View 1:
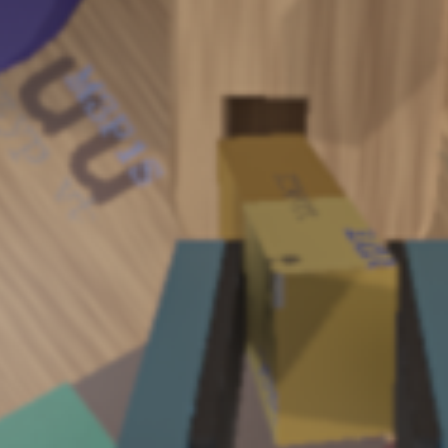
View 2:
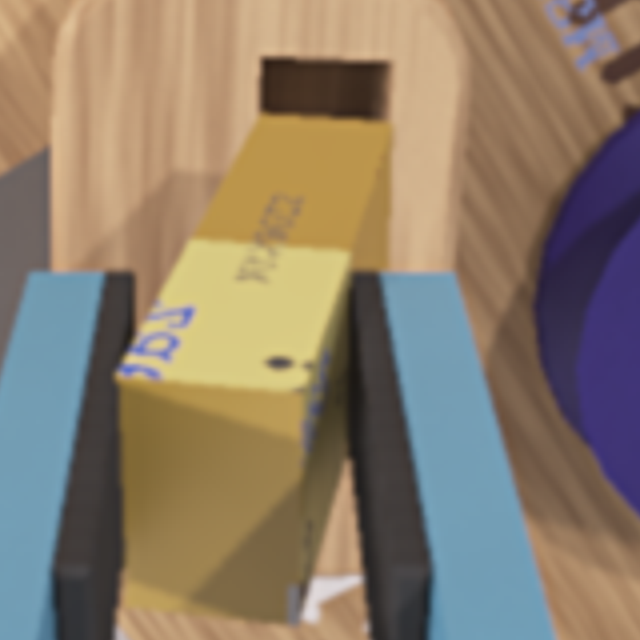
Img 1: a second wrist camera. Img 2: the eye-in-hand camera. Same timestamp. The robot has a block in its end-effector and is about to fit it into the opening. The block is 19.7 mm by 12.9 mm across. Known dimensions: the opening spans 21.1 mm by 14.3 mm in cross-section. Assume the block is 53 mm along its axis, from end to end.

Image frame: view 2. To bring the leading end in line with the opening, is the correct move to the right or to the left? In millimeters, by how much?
0.5 mm right
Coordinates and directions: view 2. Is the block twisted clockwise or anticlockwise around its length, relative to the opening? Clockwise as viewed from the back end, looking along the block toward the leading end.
anticlockwise
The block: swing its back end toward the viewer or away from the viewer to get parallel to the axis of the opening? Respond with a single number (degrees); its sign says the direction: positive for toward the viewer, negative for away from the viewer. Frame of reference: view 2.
+1
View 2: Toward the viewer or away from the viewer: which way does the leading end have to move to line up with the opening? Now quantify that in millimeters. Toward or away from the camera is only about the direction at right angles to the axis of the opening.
0.3 mm away
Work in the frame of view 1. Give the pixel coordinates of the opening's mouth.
(263, 157)
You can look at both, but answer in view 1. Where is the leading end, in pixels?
(261, 200)
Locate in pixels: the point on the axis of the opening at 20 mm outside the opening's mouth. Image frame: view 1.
(257, 201)
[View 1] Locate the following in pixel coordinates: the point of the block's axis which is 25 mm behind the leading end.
(290, 260)
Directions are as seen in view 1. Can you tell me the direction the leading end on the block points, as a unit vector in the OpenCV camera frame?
[-0.19, -0.27, 0.94]
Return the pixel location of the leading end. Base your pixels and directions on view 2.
(324, 213)
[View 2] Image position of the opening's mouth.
(322, 152)
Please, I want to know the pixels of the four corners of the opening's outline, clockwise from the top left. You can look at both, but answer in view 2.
(259, 55), (395, 61), (381, 246), (251, 241)
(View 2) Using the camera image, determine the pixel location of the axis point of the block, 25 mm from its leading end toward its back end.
(280, 328)
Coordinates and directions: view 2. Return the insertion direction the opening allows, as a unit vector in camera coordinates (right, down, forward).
[0.00, -0.32, 0.95]
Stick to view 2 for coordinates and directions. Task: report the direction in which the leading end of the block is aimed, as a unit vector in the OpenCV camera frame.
[0.19, -0.35, 0.92]
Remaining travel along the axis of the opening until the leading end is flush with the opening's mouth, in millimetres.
18.9 mm
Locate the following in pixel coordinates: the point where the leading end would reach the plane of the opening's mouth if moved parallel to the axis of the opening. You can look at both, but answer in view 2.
(317, 150)
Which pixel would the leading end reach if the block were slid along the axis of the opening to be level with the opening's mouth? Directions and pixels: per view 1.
(266, 159)
